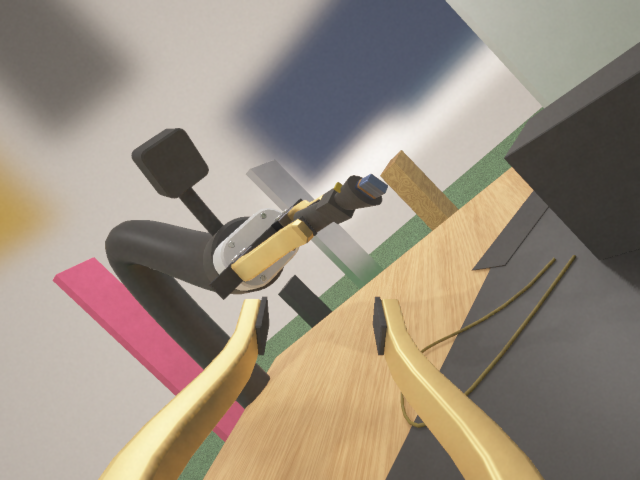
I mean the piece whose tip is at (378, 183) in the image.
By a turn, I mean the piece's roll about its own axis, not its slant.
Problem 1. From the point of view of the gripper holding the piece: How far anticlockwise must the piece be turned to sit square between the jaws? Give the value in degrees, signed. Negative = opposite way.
17
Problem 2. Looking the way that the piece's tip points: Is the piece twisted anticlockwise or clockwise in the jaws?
clockwise
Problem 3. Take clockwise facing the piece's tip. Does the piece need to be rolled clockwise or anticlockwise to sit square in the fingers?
clockwise
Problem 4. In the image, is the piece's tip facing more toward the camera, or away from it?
toward
